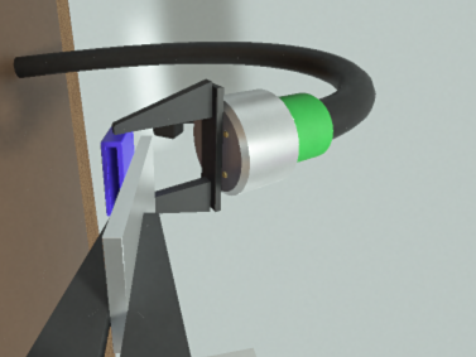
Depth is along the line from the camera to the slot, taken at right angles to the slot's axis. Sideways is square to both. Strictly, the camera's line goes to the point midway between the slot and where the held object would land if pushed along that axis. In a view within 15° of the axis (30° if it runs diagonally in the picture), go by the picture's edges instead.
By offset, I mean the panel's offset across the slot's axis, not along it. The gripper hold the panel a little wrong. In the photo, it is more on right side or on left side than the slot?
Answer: Right side

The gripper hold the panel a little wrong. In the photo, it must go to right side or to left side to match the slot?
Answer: Left side

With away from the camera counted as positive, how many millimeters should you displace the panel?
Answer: 30.1 mm
